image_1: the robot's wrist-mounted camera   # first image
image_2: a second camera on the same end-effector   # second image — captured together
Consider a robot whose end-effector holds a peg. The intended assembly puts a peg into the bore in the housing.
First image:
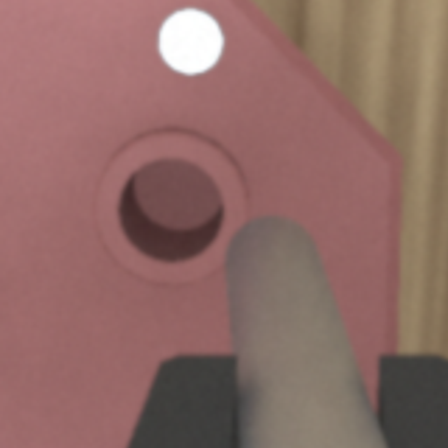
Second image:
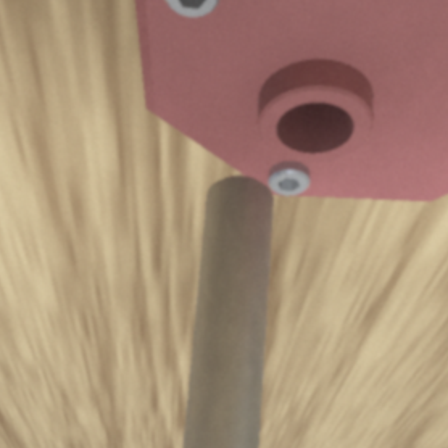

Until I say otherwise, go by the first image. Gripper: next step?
Swing the peg's back end 4° up in the image, pivoting on its leading end. Move the peg 10 mm left and 3 mm up in the image. Then guide it straight in.
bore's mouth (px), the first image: (171, 210)
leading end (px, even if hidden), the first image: (271, 258)
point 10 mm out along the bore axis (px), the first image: (165, 225)
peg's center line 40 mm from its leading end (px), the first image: (302, 405)
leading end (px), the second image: (240, 191)
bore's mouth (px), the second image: (314, 129)
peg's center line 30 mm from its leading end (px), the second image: (223, 407)
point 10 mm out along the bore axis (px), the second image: (314, 194)
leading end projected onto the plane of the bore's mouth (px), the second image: (243, 112)
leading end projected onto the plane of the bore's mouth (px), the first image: (269, 238)
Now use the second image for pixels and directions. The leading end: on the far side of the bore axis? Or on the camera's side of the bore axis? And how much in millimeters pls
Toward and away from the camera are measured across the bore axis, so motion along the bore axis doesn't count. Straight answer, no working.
camera's side, 3 mm
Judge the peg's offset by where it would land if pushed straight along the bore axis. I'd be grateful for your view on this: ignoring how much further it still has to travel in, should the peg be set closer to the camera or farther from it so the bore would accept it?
farther
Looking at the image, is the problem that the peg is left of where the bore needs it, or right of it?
It's left of it.
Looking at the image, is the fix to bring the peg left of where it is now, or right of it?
The fix is to bring it right.
